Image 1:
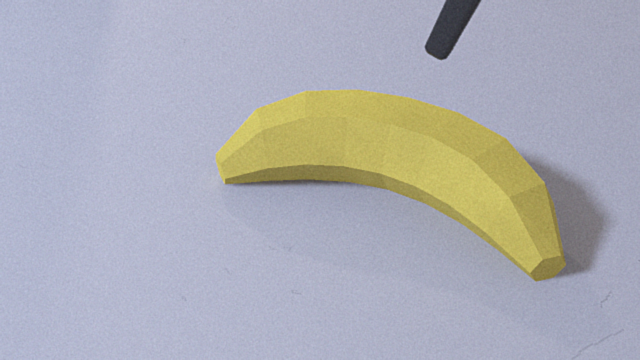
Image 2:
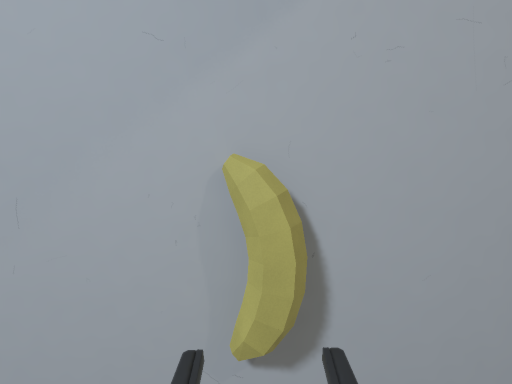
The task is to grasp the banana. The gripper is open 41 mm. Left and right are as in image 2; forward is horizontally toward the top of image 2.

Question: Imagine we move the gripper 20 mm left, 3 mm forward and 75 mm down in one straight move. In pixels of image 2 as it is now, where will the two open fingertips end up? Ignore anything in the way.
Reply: (195, 281) and (262, 280)

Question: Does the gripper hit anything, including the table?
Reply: Yes
